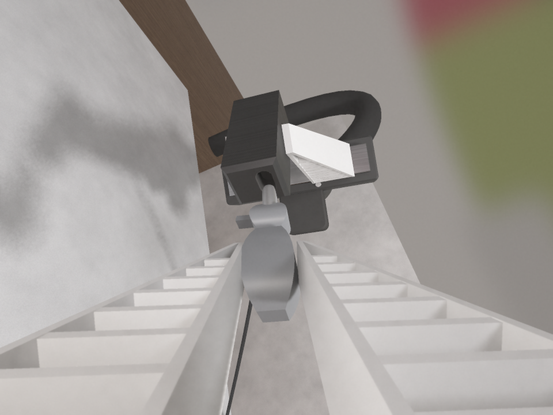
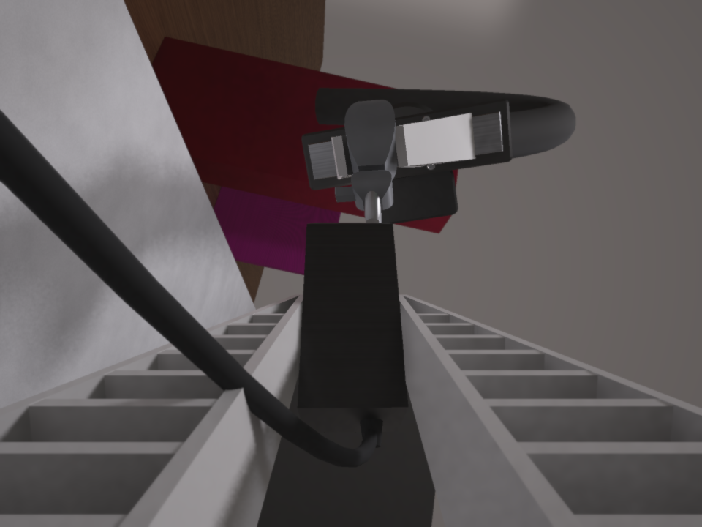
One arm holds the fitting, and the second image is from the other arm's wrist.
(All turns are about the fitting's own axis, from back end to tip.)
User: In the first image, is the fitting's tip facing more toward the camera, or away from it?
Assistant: away
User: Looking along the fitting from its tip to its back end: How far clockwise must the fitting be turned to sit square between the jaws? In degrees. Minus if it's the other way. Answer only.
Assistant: -8
